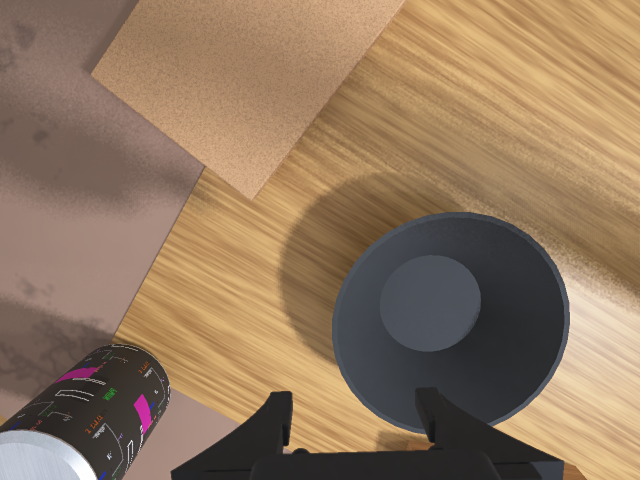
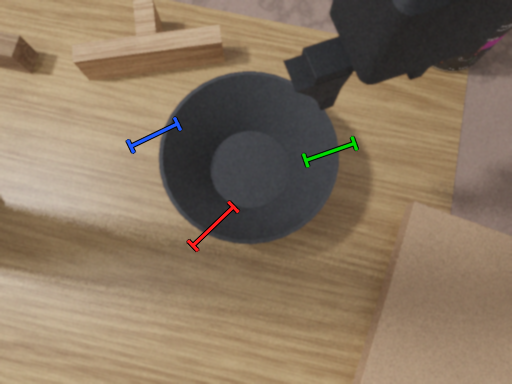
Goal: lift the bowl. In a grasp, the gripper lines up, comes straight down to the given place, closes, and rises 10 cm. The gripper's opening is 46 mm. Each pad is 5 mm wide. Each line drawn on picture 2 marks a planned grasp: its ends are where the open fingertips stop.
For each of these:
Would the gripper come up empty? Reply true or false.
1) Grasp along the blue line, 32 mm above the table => true
